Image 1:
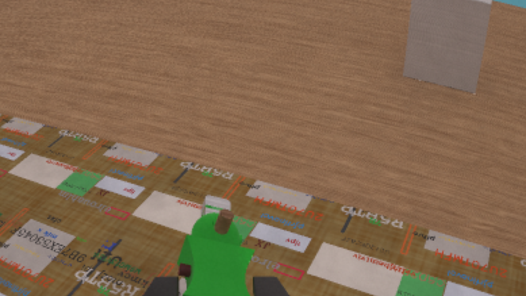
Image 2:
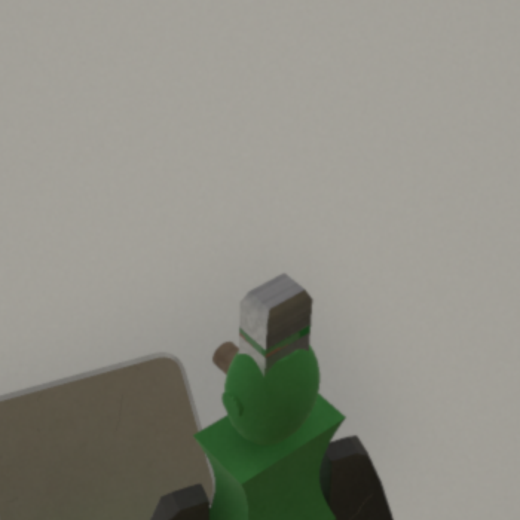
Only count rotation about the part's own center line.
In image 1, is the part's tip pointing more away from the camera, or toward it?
Away
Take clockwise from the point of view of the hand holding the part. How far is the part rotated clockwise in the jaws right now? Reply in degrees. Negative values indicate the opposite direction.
16.5
